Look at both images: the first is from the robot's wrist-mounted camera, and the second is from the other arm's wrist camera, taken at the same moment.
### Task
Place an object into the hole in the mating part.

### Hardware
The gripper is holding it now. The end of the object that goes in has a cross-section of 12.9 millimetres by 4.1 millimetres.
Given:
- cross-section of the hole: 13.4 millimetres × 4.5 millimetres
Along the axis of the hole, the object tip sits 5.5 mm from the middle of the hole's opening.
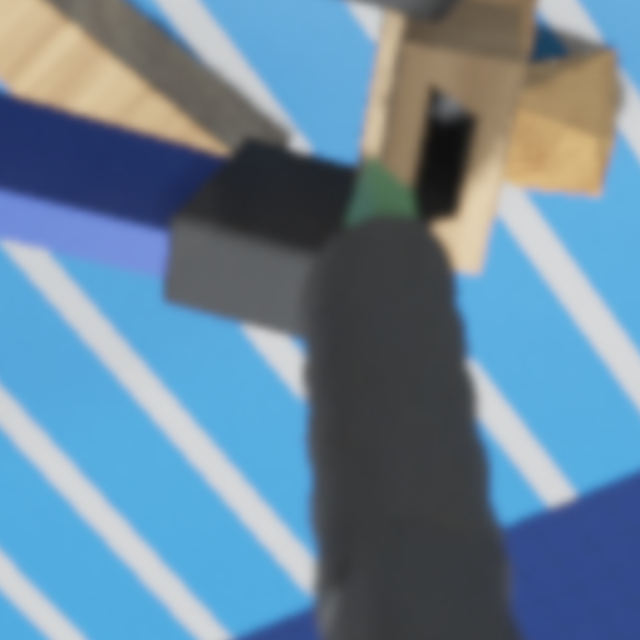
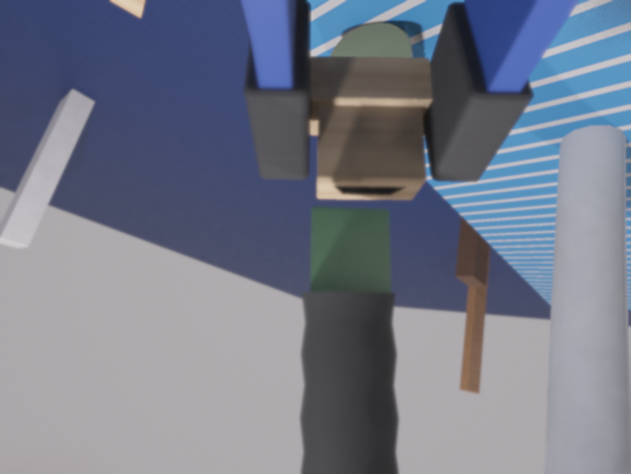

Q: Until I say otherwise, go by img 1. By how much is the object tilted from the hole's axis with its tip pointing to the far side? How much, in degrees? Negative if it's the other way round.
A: 0
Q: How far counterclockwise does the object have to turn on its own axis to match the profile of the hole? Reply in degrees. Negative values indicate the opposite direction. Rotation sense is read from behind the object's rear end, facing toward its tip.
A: 7
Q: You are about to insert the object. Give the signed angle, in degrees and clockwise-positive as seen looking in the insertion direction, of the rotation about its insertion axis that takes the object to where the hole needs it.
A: -7°
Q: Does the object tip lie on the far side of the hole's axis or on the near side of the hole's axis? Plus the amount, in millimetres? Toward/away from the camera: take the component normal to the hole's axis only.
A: Far side, 4 mm
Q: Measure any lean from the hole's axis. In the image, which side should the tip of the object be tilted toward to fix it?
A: Right
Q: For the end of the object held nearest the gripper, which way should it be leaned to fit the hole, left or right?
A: left
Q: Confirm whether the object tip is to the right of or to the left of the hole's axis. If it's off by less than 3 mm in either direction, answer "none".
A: Left
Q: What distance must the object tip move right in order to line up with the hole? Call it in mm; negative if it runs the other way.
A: 5
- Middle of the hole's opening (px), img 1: [442, 163]
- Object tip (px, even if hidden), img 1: [370, 228]
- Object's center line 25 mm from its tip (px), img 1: [386, 376]
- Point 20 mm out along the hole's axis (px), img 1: [438, 268]
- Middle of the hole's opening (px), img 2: [368, 190]
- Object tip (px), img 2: [347, 210]
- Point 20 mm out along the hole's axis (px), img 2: [371, 301]
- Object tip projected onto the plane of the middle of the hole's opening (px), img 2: [347, 179]
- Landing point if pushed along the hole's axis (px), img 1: [372, 201]
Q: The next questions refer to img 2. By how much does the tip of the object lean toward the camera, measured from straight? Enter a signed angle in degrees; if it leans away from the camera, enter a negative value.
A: 5°
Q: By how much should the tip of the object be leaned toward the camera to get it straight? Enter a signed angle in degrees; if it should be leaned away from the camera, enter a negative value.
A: -5°
